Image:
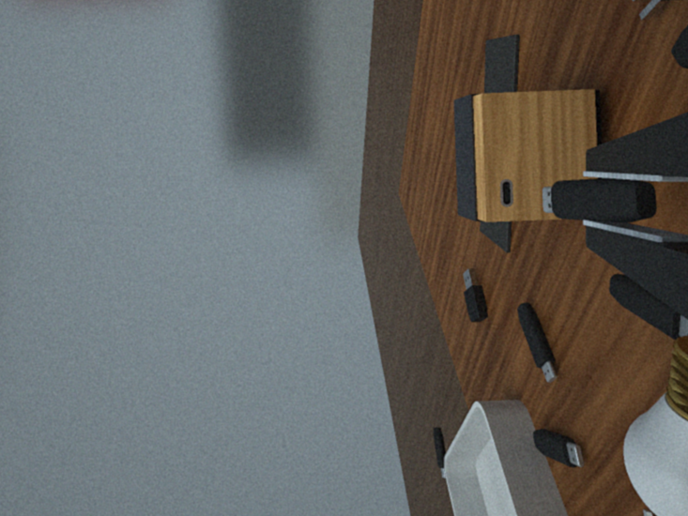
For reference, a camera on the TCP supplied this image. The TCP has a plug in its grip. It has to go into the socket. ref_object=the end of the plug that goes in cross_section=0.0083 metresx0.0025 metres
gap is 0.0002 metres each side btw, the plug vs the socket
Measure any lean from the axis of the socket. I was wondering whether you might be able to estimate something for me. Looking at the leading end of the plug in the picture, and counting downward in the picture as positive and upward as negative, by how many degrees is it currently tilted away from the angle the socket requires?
+6°
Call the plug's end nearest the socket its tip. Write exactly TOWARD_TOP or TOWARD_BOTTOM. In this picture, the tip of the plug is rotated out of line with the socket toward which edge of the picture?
TOWARD_BOTTOM
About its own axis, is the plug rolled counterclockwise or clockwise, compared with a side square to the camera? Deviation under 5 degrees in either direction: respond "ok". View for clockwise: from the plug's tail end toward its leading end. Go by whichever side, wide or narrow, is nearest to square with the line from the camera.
ok
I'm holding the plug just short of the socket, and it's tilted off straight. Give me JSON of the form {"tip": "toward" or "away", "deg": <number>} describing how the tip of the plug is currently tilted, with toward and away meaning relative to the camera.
{"tip": "toward", "deg": 6}
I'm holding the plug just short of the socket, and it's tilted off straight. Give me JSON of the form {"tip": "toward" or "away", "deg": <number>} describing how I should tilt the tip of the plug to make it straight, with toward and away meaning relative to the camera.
{"tip": "away", "deg": 6}
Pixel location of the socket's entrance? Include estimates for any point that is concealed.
(506, 193)
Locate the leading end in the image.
(545, 199)
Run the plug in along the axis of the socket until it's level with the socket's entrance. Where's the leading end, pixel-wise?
(506, 192)
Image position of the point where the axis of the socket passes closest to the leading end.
(545, 199)
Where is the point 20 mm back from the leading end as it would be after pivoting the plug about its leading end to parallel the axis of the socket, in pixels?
(585, 206)
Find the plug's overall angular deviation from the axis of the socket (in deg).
9
